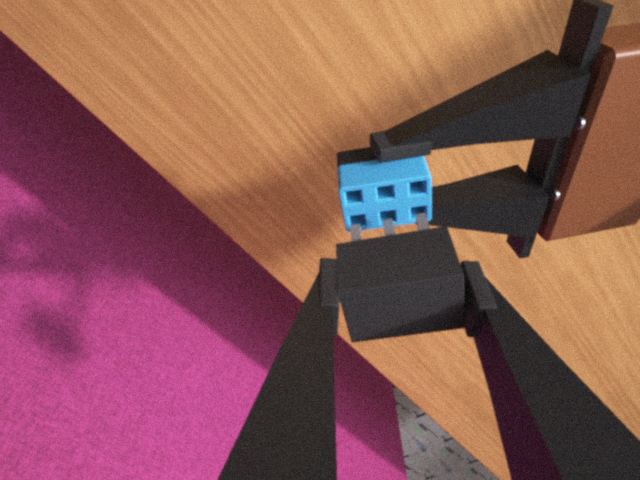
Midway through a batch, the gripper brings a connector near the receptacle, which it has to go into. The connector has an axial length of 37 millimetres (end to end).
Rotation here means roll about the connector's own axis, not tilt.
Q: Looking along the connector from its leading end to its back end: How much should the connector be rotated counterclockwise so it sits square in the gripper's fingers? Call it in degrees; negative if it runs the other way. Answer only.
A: +13.5
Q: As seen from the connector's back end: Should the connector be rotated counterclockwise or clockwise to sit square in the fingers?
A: Clockwise
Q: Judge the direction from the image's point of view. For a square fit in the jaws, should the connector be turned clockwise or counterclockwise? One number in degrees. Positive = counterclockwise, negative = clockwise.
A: -13.5
